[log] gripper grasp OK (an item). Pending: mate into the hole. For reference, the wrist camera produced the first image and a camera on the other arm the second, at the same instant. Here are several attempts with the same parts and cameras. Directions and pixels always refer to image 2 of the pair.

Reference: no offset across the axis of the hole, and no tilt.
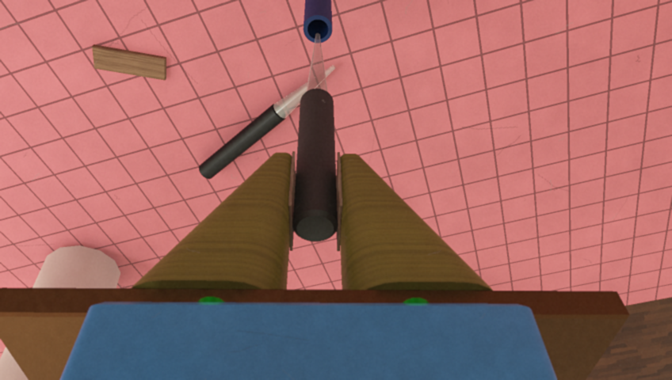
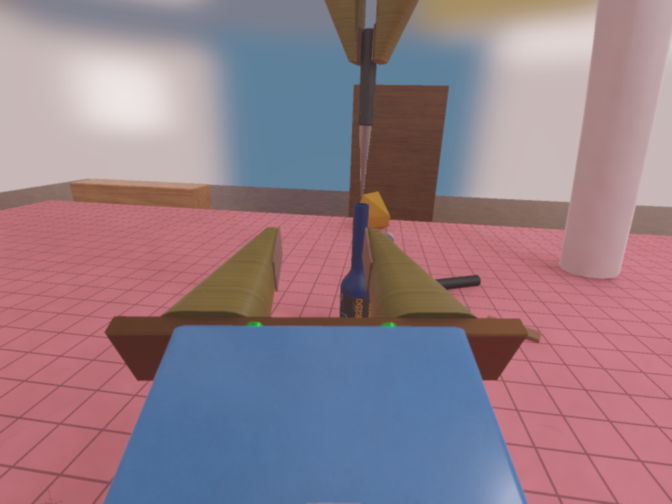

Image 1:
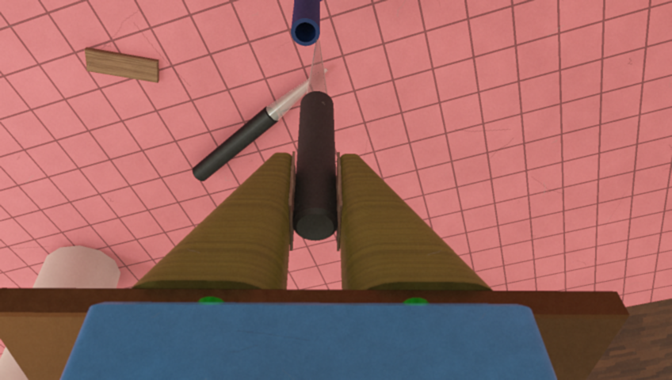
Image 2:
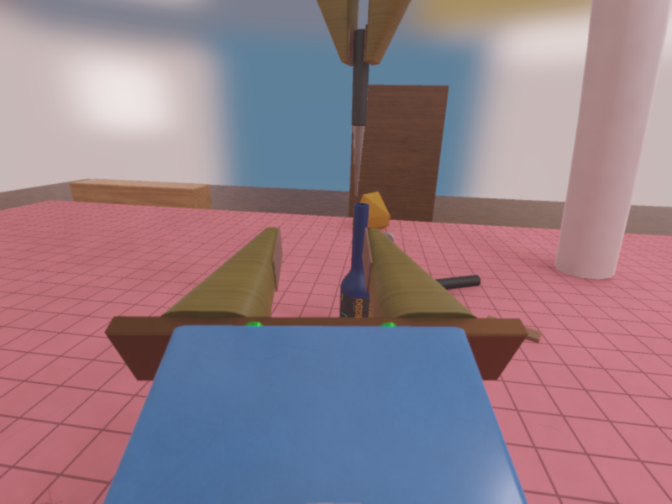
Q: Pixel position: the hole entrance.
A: [361, 204]

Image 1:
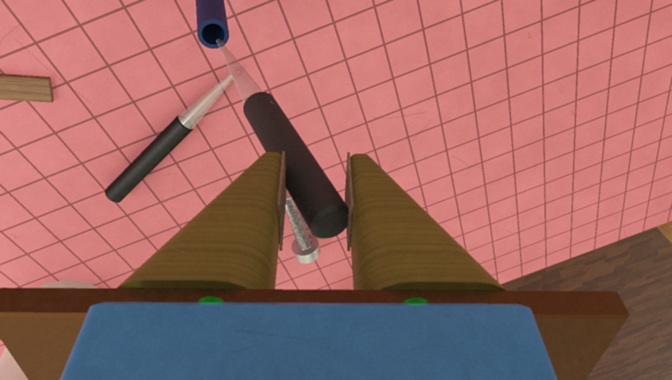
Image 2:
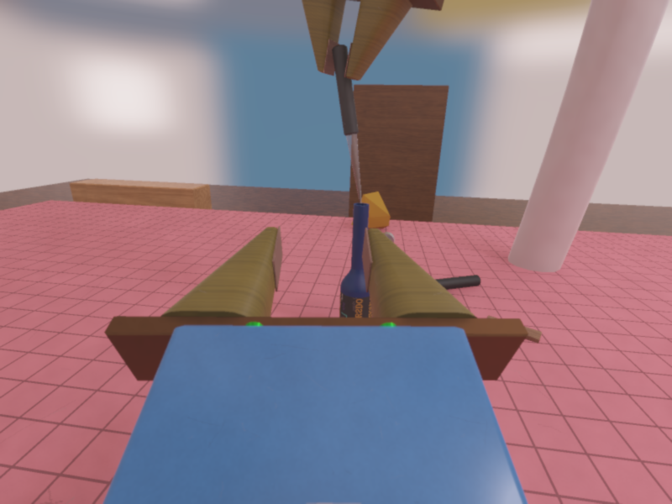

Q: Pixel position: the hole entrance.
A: [361, 204]
